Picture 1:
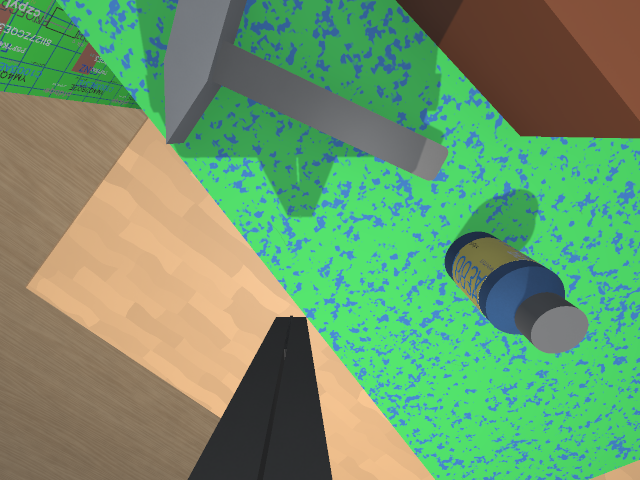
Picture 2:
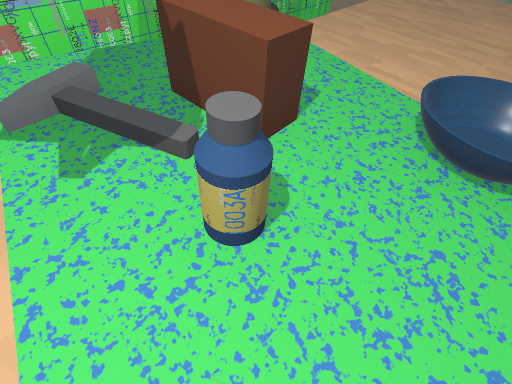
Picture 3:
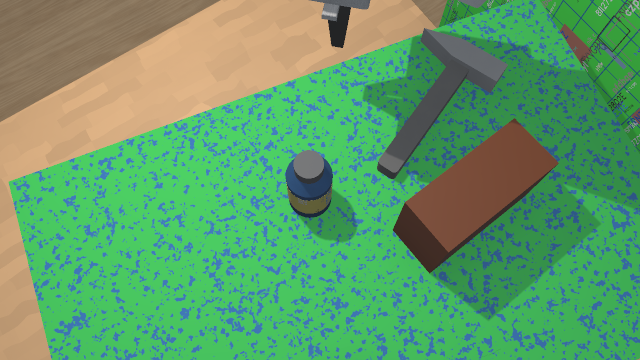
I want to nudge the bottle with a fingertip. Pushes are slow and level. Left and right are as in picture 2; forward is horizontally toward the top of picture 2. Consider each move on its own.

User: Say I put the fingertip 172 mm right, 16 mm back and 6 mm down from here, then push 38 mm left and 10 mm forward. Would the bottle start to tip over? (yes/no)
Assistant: yes

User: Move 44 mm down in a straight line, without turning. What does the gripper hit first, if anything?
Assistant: Nothing

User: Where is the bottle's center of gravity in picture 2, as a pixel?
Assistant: (234, 180)
